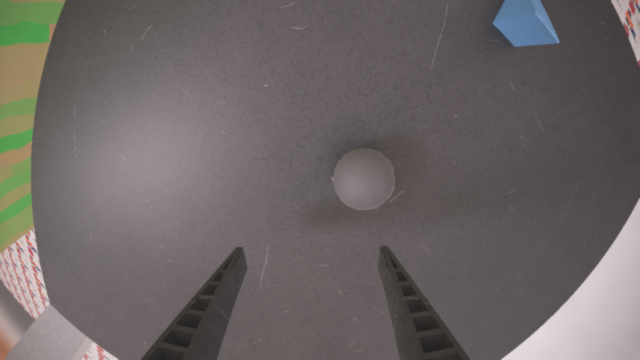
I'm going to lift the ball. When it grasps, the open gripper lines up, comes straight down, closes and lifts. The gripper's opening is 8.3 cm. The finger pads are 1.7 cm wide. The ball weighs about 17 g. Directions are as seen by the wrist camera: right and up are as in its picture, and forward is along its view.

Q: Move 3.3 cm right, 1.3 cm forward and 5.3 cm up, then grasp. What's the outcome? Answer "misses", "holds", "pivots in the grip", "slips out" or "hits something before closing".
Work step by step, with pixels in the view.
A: Open fingertips: (297, 173) and (422, 171)
Their height above the table: 0.9 cm
Way in: clear.
The fingers overlap it by 2.9 cm from their tips.
Width at the pads: 3.7 cm
Once gripped, the pads press on it head-on.
Weight: about 17 g
Center of mass: (364, 179), 0.1 cm horizontally from the middle of where it's gripped
The pads can hold that.
Answer: holds
